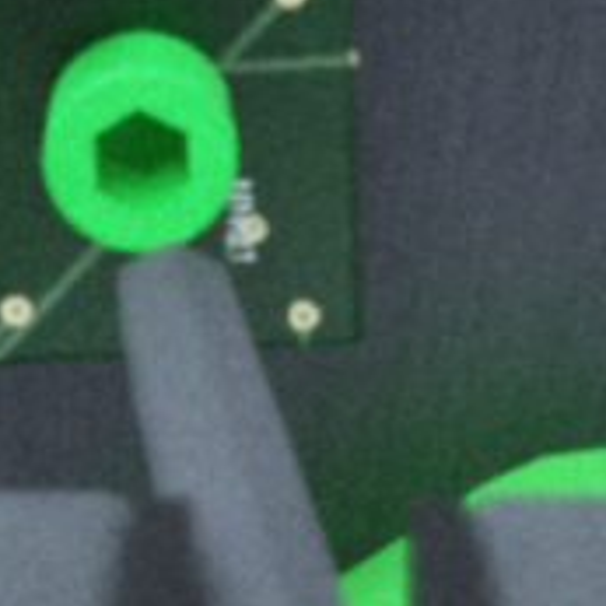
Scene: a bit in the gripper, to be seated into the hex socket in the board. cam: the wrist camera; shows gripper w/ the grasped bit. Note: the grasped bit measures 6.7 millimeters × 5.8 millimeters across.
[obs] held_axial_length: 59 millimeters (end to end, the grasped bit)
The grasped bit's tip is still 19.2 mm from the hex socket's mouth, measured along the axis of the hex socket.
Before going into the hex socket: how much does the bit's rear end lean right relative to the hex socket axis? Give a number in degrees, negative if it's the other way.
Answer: 5
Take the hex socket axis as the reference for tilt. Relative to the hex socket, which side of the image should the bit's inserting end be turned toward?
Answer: Right
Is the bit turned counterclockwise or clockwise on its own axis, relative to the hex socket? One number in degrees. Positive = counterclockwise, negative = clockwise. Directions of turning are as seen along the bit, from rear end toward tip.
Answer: -3
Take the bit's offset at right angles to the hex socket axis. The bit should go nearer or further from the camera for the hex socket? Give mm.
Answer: Nearer, 1.6 mm.
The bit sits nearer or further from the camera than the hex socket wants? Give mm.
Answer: Further, 1.6 mm.
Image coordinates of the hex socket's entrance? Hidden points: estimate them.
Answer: (141, 161)
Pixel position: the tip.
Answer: (171, 293)
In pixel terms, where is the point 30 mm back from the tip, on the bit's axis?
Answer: (244, 550)
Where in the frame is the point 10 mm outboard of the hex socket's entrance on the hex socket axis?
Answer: (140, 212)
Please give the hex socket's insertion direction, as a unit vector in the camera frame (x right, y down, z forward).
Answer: [-0.05, -0.27, 0.96]
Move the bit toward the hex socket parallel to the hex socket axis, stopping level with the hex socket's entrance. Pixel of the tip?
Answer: (167, 183)
